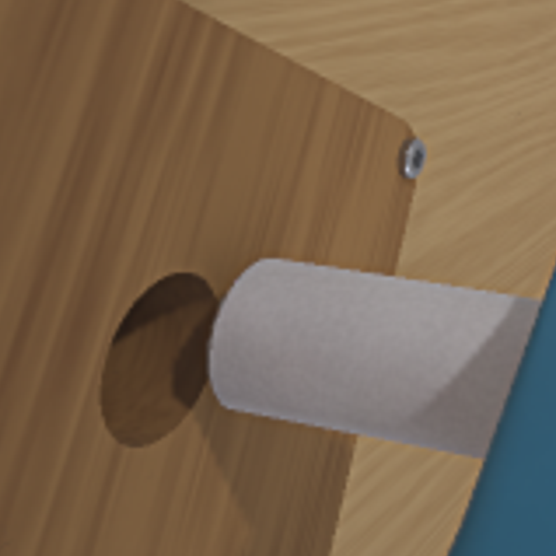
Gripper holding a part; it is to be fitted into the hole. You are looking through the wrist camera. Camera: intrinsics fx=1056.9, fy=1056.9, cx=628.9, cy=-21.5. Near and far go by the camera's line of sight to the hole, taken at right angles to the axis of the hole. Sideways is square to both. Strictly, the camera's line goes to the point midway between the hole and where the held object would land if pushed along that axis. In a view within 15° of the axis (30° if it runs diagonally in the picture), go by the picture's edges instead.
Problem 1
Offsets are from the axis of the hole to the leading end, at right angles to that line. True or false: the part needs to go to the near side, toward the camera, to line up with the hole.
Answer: True
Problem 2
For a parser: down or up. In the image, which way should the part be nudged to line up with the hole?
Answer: down
